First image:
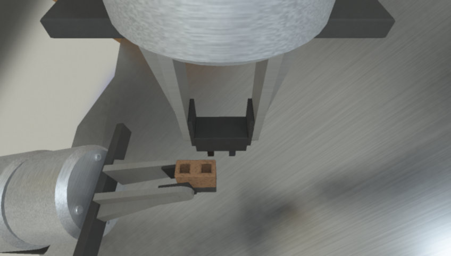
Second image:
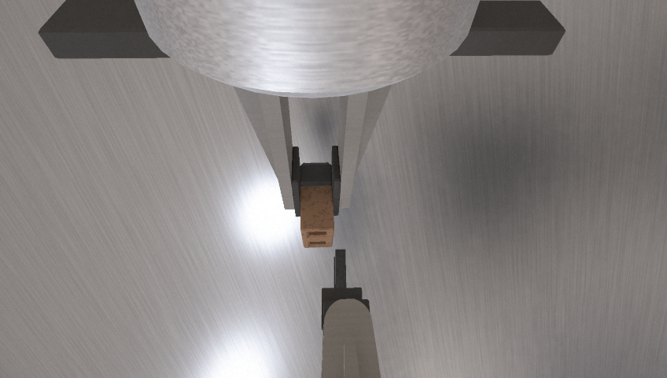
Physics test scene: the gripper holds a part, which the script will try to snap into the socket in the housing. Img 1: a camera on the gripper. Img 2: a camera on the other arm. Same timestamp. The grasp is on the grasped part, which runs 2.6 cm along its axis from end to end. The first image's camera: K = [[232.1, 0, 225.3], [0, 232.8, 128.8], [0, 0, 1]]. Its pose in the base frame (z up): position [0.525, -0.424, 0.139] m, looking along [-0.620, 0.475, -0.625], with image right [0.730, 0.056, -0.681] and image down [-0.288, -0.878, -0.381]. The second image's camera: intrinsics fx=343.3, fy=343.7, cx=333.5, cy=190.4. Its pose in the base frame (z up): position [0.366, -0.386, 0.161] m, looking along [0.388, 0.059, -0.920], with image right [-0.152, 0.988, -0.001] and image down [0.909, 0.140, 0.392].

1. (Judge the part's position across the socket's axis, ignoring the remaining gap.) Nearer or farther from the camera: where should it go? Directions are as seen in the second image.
nearer
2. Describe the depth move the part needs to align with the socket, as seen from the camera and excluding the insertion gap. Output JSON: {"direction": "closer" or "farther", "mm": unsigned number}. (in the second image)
{"direction": "closer", "mm": 15}
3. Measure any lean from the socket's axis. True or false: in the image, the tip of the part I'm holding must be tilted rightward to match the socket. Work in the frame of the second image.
False
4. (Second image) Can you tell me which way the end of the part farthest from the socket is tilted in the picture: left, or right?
Left
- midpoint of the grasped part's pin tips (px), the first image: (221, 153)
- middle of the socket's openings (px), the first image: (195, 167)
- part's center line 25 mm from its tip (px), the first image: (221, 128)
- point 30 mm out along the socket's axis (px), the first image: (189, 136)
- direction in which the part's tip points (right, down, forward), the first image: [-0.01, 0.57, 0.82]
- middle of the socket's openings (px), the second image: (317, 239)
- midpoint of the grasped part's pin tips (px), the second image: (339, 254)
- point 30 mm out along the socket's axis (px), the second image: (320, 336)
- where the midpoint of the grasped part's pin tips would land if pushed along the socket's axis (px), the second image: (339, 249)
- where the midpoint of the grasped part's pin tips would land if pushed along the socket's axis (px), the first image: (221, 155)
